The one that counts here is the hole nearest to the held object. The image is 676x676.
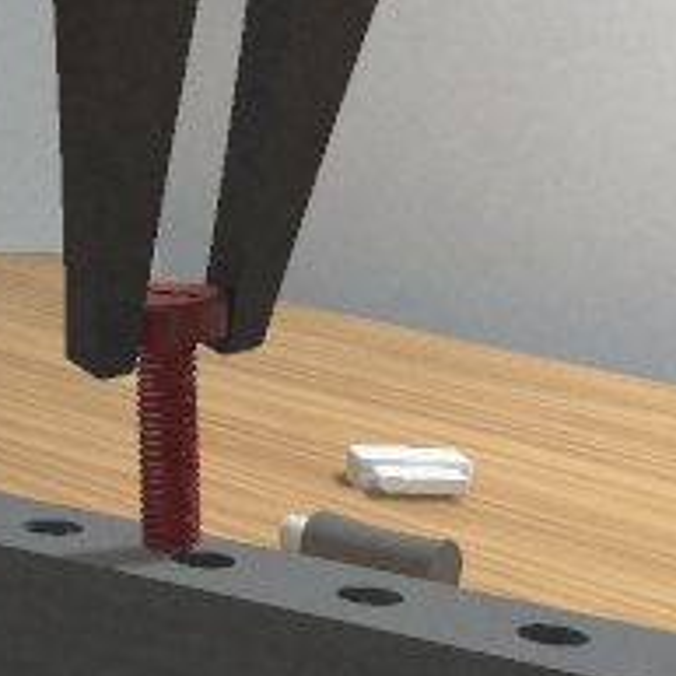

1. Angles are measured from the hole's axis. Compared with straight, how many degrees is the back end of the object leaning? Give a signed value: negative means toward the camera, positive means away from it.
-5.0°
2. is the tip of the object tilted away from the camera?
yes
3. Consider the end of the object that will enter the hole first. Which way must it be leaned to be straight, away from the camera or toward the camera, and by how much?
Toward the camera, 5.0°
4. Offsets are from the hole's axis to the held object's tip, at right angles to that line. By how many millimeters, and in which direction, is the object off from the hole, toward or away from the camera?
3 mm away from the camera
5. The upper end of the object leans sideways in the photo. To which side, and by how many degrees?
Left, 5.3°
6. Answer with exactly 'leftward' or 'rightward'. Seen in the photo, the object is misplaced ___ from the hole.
leftward
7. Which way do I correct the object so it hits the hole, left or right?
right
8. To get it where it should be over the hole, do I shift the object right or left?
right
